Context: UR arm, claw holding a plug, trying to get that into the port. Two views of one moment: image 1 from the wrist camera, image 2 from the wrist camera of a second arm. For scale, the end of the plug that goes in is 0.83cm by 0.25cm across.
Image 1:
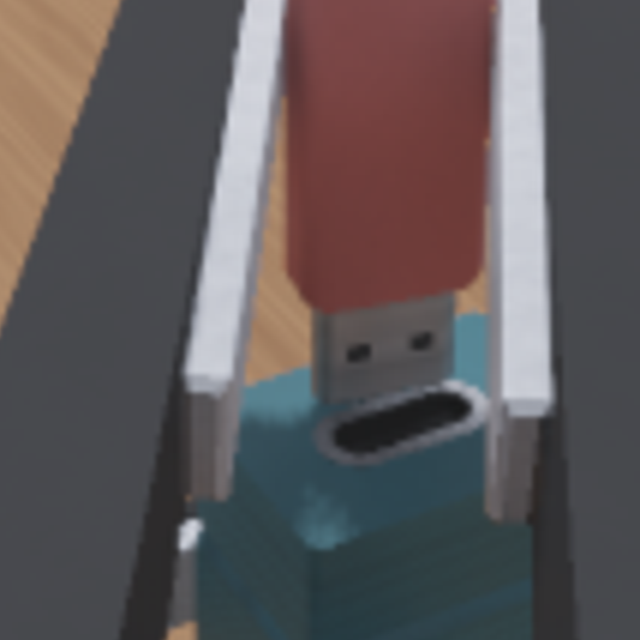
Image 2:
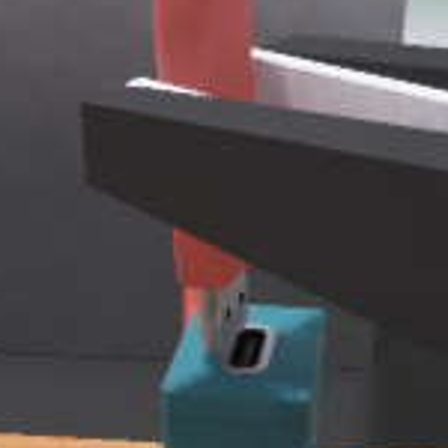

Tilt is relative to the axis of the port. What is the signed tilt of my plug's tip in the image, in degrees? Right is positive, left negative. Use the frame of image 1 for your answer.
2.6°
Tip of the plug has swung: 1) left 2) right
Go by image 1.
2
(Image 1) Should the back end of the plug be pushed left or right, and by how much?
Right, 2.6°
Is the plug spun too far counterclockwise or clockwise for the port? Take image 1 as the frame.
Clockwise
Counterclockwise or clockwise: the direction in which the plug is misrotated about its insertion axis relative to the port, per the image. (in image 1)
clockwise
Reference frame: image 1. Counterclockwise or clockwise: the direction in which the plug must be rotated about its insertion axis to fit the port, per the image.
counterclockwise
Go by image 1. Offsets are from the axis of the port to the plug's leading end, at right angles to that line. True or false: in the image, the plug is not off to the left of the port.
False
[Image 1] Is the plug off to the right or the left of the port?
It's off to the left.
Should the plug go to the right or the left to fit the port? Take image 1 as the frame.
It should go to the right.
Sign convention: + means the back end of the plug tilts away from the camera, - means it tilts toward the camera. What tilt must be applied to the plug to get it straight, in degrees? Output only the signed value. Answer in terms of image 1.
-3.6
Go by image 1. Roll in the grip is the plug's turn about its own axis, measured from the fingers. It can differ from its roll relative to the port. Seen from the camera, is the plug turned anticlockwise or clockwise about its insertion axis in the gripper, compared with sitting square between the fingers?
Anticlockwise
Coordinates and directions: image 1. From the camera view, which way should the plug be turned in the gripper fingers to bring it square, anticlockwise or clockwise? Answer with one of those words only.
clockwise
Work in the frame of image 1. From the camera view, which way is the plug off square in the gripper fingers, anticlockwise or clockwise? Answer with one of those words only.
anticlockwise
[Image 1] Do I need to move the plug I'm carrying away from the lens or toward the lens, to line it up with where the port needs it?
I need to move it toward the lens.
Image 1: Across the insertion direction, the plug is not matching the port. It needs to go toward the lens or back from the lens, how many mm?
Toward the lens, 2 mm.
